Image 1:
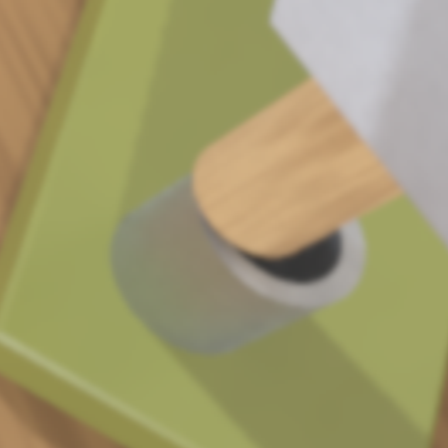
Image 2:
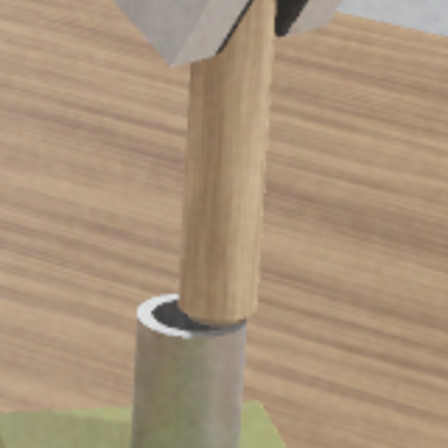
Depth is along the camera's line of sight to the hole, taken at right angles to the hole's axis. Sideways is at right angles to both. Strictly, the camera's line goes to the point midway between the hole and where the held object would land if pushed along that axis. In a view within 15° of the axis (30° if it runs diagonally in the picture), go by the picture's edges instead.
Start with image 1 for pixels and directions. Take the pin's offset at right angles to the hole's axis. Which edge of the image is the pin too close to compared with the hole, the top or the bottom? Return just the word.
top
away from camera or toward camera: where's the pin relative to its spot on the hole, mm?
toward camera, 1.0 mm
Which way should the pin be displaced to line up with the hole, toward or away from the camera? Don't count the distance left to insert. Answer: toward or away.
away
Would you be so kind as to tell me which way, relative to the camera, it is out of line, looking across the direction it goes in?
Toward the camera
